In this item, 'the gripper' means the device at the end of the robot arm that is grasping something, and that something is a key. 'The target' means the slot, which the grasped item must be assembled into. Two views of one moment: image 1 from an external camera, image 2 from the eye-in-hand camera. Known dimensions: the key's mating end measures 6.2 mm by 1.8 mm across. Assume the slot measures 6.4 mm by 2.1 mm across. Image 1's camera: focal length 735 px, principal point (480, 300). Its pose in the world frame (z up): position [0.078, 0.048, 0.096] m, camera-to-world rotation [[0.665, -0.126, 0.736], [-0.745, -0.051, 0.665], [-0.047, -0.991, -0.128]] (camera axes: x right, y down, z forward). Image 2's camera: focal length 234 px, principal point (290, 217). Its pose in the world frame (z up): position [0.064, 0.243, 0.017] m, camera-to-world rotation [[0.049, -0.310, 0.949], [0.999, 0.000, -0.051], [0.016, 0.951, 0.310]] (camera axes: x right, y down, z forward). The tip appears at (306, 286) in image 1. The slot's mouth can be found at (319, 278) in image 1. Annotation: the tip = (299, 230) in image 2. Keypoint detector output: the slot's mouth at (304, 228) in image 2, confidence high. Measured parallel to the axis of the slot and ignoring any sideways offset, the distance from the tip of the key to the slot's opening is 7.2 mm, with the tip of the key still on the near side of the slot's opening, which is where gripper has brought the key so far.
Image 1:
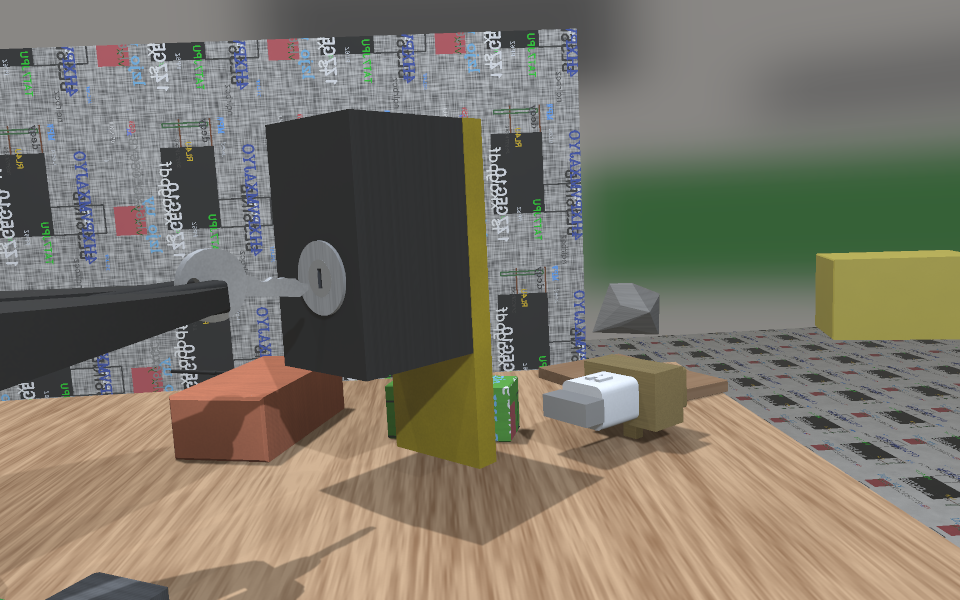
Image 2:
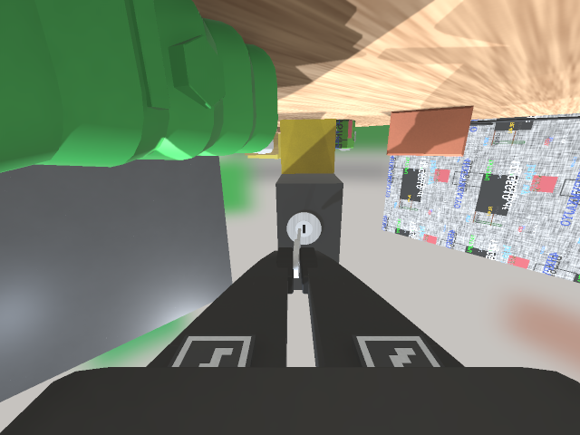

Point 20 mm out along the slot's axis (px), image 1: (264, 285)
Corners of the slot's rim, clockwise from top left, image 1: (317, 268), (321, 268), (322, 288), (318, 288)
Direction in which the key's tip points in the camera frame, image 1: [0.63, 0.00, 0.77]
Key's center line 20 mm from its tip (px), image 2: (298, 246)
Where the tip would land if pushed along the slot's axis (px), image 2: (299, 226)
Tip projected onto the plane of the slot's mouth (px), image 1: (325, 284)
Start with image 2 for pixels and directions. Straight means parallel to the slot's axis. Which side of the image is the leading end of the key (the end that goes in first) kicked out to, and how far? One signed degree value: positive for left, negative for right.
-2°
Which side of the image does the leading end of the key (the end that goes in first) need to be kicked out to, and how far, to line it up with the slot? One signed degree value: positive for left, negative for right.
2°
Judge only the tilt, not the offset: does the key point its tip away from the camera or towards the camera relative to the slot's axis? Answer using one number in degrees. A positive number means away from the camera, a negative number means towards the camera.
-7
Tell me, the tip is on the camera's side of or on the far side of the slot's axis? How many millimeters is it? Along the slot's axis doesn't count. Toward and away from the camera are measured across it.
1.7 mm to the camera's side
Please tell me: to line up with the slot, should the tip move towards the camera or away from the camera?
Away
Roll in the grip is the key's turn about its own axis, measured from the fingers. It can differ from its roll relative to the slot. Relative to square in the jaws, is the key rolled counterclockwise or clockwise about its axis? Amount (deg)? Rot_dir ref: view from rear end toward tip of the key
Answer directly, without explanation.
0°
